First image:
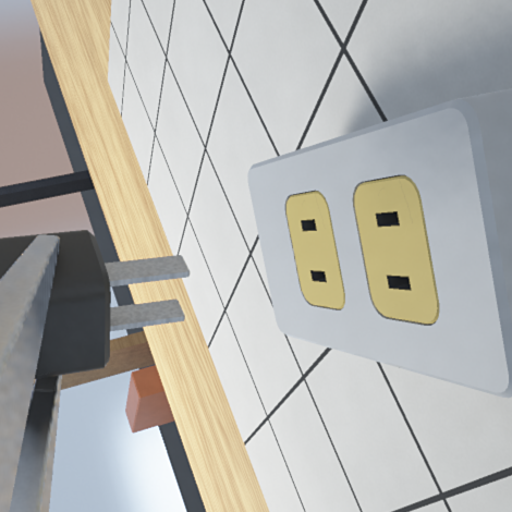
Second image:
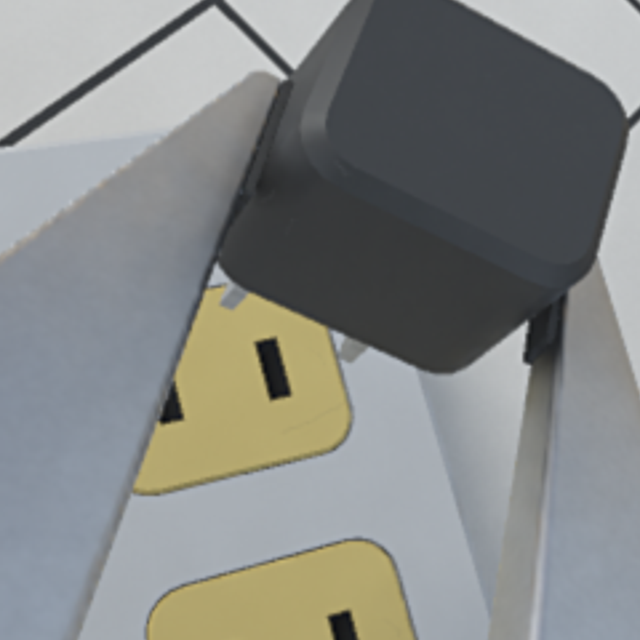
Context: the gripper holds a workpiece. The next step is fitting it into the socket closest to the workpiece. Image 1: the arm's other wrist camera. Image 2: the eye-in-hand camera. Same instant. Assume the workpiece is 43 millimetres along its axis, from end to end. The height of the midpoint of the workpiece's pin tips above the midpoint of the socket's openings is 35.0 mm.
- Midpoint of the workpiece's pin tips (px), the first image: (183, 288)
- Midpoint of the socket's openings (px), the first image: (313, 250)
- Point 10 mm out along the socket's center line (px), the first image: (276, 260)
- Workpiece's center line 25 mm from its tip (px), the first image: (72, 302)
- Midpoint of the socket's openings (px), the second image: (220, 379)
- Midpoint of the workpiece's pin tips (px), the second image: (294, 308)
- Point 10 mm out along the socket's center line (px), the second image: (238, 352)
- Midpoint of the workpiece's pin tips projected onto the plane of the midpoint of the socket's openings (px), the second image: (221, 411)
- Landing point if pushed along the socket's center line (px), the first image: (321, 253)
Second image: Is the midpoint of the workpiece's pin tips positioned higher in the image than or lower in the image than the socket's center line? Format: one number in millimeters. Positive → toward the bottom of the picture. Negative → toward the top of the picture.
3.7
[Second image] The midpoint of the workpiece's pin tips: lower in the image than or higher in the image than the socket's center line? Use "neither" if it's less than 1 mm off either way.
Lower
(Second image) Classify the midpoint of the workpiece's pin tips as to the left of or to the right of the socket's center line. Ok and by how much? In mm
Right, 0.8 mm
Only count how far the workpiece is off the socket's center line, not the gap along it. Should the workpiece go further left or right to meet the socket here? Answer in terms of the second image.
left
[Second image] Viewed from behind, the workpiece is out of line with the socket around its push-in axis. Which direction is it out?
Clockwise
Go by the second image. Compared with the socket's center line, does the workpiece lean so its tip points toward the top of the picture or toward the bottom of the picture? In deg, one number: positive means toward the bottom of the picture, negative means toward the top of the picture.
2
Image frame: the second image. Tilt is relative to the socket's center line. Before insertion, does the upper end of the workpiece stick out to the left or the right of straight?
right
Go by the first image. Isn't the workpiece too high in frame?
No
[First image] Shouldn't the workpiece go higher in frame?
Yes
